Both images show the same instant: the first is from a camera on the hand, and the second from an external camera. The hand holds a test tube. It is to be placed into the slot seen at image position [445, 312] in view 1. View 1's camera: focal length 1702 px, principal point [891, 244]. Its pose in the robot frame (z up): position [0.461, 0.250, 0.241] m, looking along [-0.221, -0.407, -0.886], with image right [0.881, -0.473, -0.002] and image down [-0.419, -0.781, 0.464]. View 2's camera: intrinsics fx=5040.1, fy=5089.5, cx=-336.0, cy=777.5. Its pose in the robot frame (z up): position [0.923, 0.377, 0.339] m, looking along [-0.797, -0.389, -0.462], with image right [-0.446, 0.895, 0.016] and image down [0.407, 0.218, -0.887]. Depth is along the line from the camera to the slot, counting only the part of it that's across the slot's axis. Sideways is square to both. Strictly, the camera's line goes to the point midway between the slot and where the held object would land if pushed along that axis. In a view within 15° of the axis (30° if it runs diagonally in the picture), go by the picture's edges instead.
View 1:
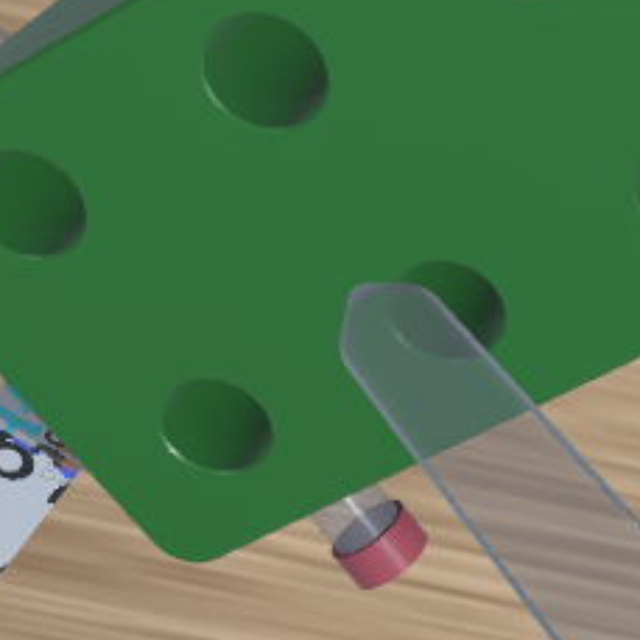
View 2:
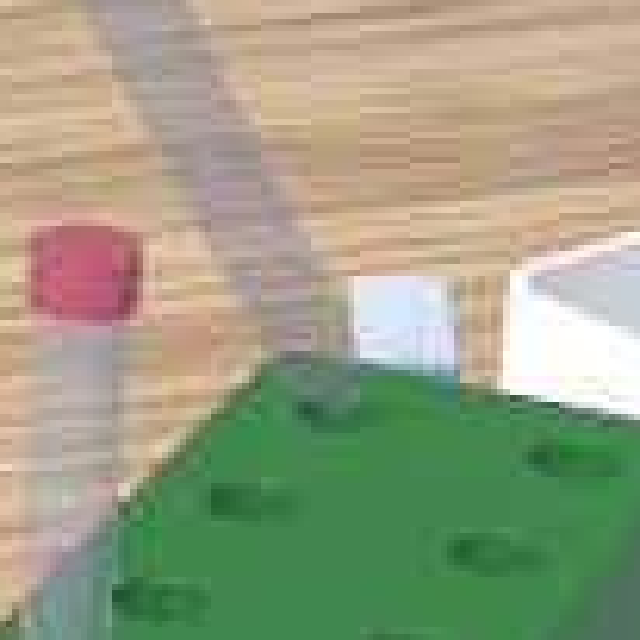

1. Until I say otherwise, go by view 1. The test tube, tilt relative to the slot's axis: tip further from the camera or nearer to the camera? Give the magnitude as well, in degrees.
Further, 20°
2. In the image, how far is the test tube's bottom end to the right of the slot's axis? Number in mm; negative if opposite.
-8.1
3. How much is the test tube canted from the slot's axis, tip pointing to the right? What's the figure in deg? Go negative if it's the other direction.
-28
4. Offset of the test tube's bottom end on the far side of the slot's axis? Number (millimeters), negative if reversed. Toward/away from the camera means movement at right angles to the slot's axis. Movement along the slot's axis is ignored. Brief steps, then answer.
View 1: tip at [362, 296], slot at [445, 312]
View 2: tip at [342, 406], slot at [255, 501]
Let g be the gap along the axis, d the offset away from view 1's camera, and s the offset to the right in view 1
s ≈ -8.1 mm
In view 1 it looks 1.8 mm out along the axis: 0.55 g + 0.84 d + 0.03 s = 1.8
In view 2 it looks 12.2 mm out along the axis: 0.91 g + 0.4 d - 0.09 s = 12.2
Solving: g = 16.2 mm, d = -8.2 mm
Answer: -8.2
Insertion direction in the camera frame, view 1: [0.00, -0.46, 0.89]
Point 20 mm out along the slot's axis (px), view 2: [266, 352]
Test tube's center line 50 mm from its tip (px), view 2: [197, 128]
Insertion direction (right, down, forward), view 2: [-0.02, 0.89, 0.46]
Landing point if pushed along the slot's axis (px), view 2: [332, 527]
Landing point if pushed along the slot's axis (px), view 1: [404, 222]
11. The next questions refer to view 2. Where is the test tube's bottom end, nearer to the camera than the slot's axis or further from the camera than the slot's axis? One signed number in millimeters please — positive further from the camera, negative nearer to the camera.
-6.0
